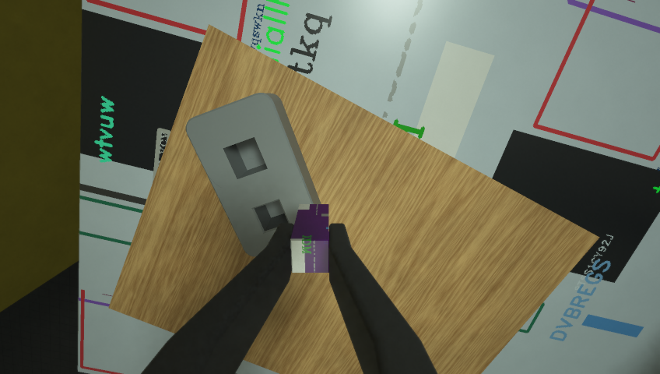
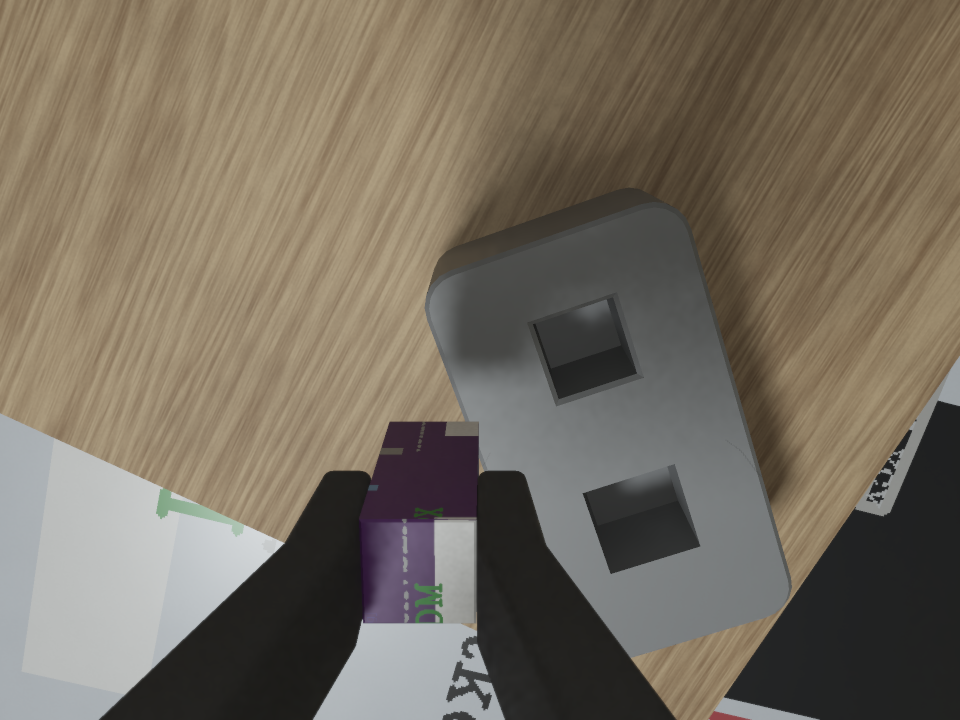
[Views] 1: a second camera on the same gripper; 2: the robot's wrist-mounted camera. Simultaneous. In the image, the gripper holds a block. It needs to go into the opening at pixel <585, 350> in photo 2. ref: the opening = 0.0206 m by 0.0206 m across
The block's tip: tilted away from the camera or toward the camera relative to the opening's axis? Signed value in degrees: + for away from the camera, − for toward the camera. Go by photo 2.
1

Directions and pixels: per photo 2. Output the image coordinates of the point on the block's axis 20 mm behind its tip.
[429, 501]

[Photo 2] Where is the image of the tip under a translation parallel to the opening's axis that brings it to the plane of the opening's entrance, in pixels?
[442, 406]

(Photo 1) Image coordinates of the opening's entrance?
[271, 216]

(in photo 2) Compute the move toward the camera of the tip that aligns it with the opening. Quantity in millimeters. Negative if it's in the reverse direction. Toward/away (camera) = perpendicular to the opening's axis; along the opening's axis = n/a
11

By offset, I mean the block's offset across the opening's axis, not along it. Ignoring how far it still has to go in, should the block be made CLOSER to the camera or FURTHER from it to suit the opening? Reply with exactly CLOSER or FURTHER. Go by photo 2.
CLOSER

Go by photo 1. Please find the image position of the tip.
[314, 217]

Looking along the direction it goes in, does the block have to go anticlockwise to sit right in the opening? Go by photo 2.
Yes

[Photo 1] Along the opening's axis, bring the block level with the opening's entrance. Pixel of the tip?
[316, 198]

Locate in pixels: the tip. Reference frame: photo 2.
[434, 462]

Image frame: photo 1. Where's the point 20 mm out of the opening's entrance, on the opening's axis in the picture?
[266, 227]

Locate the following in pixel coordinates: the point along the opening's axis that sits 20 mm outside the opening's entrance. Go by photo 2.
[595, 373]

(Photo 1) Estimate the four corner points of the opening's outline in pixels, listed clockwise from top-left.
[253, 209], [278, 200], [288, 223], [264, 231]

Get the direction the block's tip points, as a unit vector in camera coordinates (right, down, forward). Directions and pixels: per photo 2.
[0.01, -0.26, 0.96]

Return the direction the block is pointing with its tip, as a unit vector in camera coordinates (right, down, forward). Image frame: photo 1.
[-0.01, -0.31, 0.95]

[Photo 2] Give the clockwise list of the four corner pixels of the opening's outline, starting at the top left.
[533, 325], [613, 298], [637, 374], [559, 400]
